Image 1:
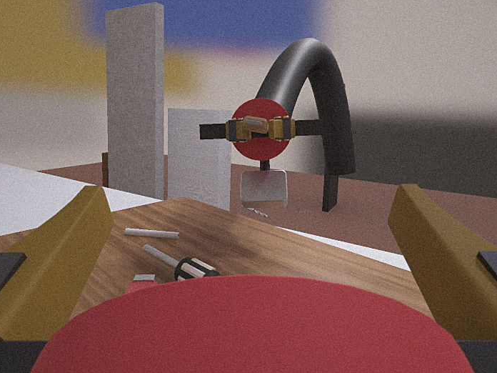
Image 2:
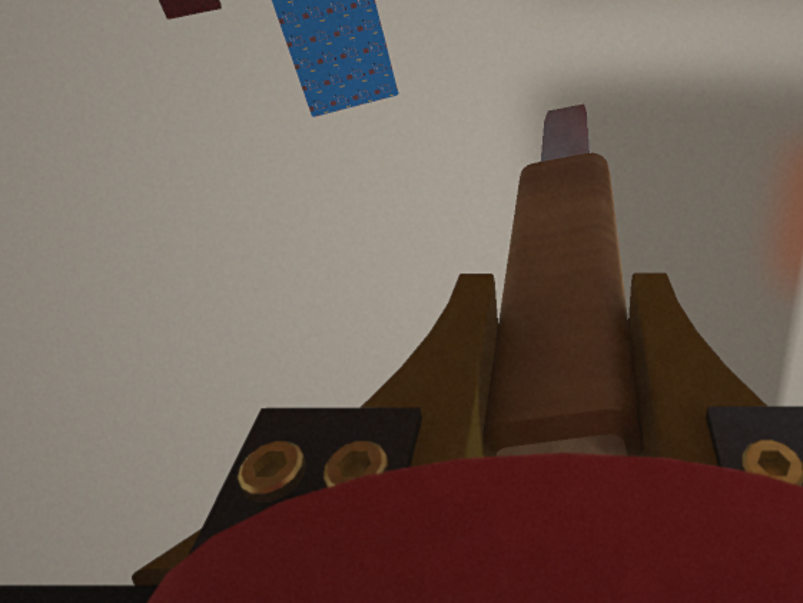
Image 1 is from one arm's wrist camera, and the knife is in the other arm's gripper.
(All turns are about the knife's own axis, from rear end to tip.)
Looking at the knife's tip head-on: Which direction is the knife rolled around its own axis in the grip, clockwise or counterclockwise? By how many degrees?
Clockwise, 12°

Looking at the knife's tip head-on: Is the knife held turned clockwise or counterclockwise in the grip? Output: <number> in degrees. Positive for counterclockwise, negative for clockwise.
-12
